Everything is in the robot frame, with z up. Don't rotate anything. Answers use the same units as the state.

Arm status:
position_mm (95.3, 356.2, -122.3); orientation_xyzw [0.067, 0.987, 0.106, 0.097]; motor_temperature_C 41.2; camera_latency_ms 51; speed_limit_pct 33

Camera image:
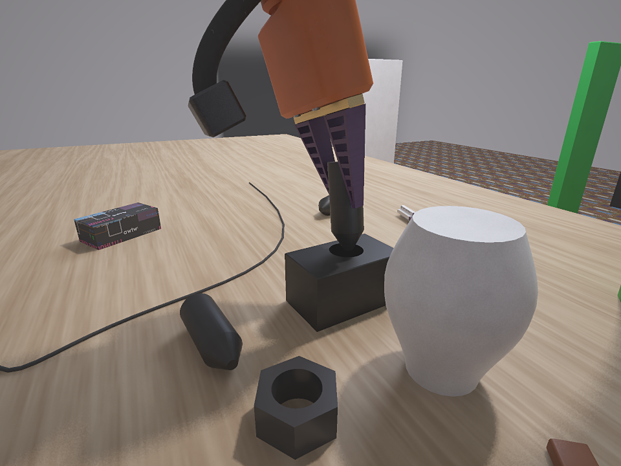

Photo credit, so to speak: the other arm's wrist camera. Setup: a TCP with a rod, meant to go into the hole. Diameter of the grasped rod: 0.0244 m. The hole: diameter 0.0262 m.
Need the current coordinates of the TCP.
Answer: (95.3, 356.2, -122.3)
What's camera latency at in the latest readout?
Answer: 51 ms
